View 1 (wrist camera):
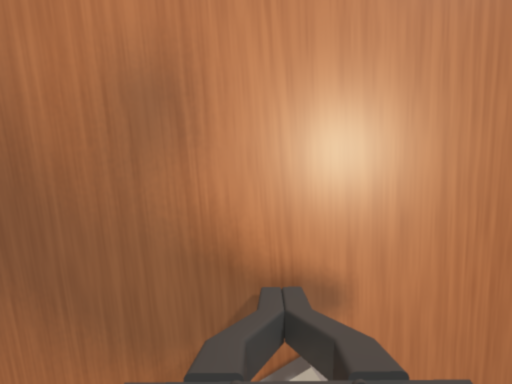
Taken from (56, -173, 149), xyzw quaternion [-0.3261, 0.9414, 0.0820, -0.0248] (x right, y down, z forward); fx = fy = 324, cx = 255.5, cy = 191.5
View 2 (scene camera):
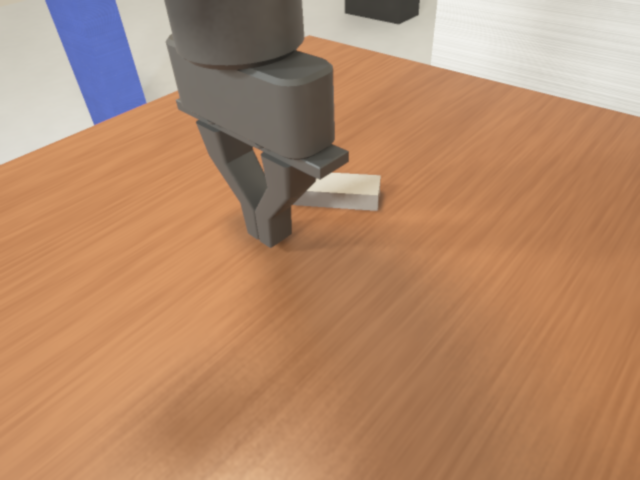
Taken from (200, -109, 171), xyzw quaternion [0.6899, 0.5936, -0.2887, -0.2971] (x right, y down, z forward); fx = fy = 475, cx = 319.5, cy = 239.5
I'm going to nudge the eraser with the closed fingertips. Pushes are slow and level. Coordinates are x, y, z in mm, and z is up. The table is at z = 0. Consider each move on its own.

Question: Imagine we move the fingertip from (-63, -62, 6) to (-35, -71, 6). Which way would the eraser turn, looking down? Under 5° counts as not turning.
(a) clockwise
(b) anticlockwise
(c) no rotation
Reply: a

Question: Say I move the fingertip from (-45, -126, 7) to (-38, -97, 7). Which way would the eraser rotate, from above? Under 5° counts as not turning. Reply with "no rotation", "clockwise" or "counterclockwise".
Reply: no rotation

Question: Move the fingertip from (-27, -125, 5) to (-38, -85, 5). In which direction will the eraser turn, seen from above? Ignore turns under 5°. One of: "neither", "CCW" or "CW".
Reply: CW

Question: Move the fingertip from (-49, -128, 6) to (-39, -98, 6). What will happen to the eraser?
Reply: It slides along with almost no turn.

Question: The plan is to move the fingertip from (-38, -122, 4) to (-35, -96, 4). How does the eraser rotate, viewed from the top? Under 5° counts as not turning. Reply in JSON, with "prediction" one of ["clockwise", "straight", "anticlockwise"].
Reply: {"prediction": "straight"}

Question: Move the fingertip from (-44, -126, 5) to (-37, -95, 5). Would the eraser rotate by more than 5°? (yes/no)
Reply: no

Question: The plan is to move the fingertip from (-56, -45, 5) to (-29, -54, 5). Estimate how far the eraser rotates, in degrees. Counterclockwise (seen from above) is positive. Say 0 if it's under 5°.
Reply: -28

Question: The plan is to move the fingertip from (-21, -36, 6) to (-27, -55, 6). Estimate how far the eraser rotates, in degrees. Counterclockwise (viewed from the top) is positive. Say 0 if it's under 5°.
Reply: 0

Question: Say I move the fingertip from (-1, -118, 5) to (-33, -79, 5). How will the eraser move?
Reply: It slides, and turns clockwise by about 35° (seen from above).
